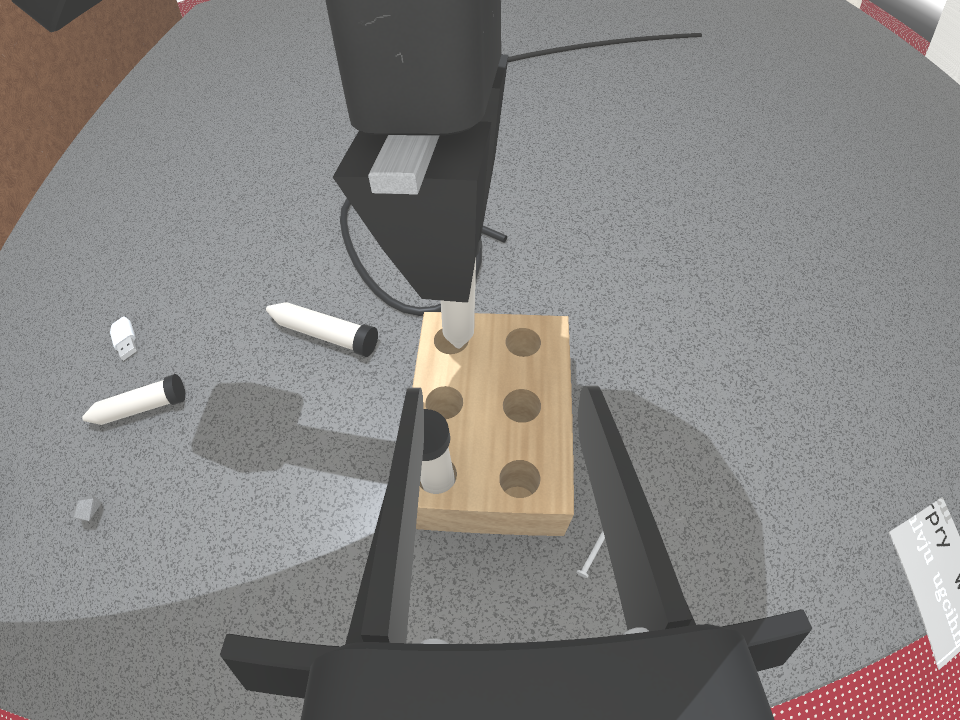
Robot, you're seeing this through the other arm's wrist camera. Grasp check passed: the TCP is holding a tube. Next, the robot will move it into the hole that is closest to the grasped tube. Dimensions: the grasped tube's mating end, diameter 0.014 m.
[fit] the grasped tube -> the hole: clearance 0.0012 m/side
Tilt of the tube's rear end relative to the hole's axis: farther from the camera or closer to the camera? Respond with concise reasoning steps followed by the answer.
Leading end at [458, 345]
30 mm back along its center line: [457, 306]
If it were straight, that would be at [454, 303]
The difference has a component of 3.5 px closer to the camera
At about 1.85 px/mm, that's 3.5 / 1.85 = 1.9 mm
Its rear end leans asin(1.9 / 30) = 4° that way, so its leading end points farther from the camera
Answer: Closer
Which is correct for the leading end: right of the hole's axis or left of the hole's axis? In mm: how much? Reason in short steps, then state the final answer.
Leading end at [458, 345], hole at [451, 339]
Gap along the axis ≈ 0.3 mm
Pushed straight in, it lands at [458, 345]
Its miss has a component of 6.6 px right
Scale that way ≈ 2.15 px/mm
Offset = 6.6 / 2.15 = 3.1 mm
Answer: Right, 3.1 mm
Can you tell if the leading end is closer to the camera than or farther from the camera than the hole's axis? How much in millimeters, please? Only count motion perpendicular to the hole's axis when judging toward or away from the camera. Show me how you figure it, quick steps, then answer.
Leading end at [458, 345], hole at [451, 339]
Gap along the axis ≈ 0.3 mm
Pushed straight in, it lands at [458, 345]
Its miss has a component of 6.7 px closer to the camera
Scale that way ≈ 1.75 px/mm
Offset = 6.7 / 1.75 = 3.8 mm
Answer: Closer, 3.8 mm
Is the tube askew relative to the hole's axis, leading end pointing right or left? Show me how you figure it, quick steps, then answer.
Leading end at [458, 345]
30 mm back along its center line: [457, 306]
If it were straight, that would be at [454, 303]
The difference has a component of 3.4 px right
At about 2.41 px/mm, that's 3.4 / 2.41 = 1.4 mm
Its rear end leans asin(1.4 / 30) = 3° that way, so its leading end points left
Answer: Left
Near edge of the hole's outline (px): [453, 354]
